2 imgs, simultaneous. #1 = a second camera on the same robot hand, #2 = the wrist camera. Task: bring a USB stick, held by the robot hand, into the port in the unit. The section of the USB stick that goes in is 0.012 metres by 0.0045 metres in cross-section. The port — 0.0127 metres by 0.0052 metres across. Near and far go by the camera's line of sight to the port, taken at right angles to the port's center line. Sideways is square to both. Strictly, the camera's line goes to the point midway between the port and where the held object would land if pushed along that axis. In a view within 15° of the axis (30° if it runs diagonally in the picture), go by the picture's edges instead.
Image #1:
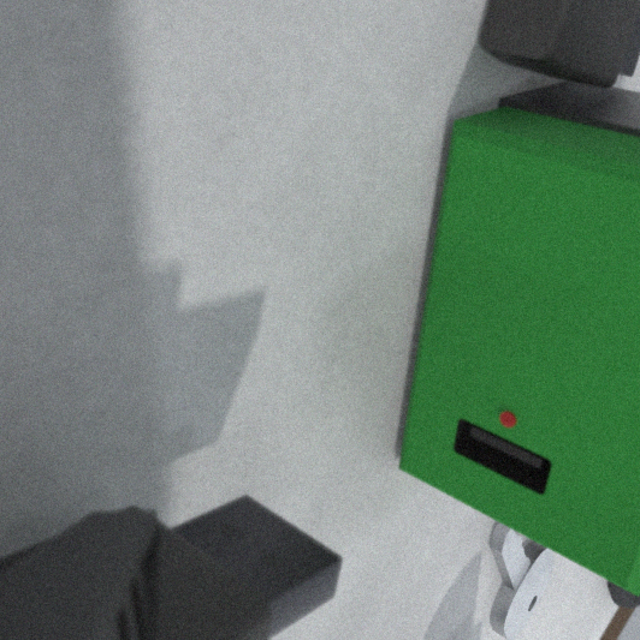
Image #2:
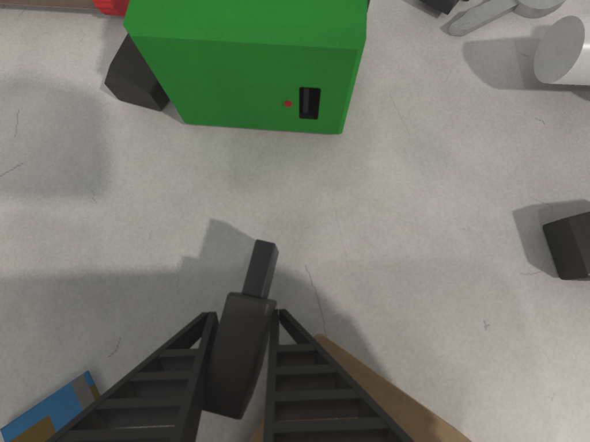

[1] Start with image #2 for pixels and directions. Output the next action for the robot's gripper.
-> Swing the USB stick's tail end 8.1 degrees right, pivoting on its tip. Shift the USB stick 6.5 mm right and 3.5 mm towards the camera. Then guide it straight in.
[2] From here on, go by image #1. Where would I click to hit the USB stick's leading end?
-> [289, 543]
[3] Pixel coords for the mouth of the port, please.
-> [500, 455]
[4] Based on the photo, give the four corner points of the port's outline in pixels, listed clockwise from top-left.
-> [458, 416], [553, 461], [544, 496], [452, 451]
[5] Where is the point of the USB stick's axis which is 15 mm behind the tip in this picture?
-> [166, 609]
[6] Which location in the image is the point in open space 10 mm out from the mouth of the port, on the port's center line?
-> [458, 491]
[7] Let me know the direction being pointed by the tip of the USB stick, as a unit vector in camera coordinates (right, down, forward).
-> [0.66, -0.16, 0.74]
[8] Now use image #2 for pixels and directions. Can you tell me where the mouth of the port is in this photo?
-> [309, 104]
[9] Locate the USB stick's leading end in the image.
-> [268, 245]
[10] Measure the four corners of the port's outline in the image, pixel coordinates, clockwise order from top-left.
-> [299, 86], [321, 88], [317, 119], [298, 118]
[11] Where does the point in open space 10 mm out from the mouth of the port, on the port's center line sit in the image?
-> [306, 139]
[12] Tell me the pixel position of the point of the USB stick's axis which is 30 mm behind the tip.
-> [233, 381]
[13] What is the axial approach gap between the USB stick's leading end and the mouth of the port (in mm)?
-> 36.9 mm
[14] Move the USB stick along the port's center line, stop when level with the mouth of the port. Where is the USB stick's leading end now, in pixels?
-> [283, 110]
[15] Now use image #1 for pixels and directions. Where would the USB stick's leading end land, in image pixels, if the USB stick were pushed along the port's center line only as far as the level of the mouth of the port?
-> [488, 399]
